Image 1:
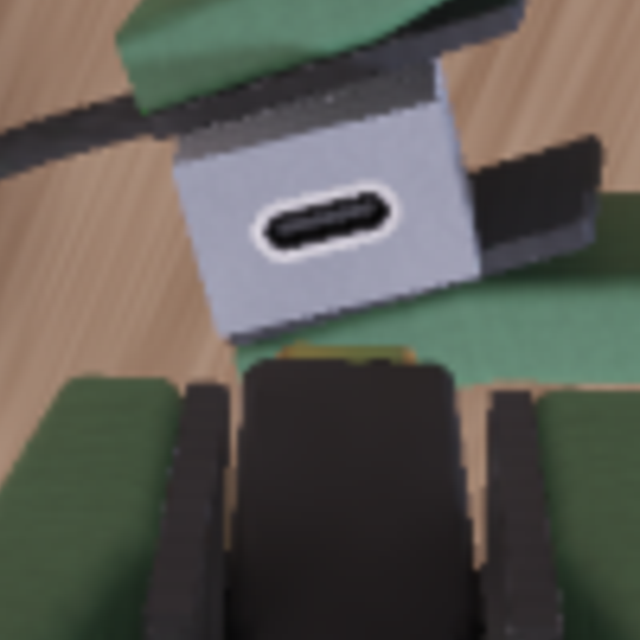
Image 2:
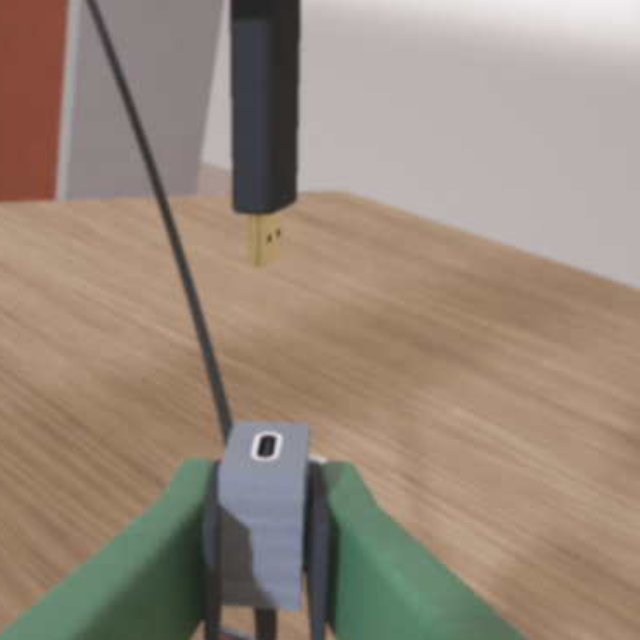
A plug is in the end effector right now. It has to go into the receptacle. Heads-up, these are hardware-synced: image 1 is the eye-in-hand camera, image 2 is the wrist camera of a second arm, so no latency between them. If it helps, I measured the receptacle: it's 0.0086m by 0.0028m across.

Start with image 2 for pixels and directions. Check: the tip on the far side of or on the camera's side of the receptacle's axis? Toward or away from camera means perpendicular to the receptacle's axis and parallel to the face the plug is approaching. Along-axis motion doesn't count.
Camera's side

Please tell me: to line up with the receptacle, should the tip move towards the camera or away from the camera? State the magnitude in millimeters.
2 mm away

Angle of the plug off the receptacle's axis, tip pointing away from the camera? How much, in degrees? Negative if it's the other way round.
1

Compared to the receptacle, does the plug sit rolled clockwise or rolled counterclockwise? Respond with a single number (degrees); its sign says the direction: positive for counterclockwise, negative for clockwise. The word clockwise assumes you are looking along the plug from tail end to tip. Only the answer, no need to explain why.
-15
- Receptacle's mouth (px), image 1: (326, 221)
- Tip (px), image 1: (347, 363)
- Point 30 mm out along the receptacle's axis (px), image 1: (320, 371)
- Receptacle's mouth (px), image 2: (266, 446)
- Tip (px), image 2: (265, 259)
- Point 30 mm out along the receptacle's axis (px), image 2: (267, 251)
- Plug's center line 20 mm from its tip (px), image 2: (265, 102)
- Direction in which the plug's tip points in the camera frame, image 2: [0.02, 0.90, 0.43]
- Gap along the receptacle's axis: 29 mm
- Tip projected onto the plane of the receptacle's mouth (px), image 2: (264, 450)
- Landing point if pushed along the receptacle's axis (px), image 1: (349, 218)
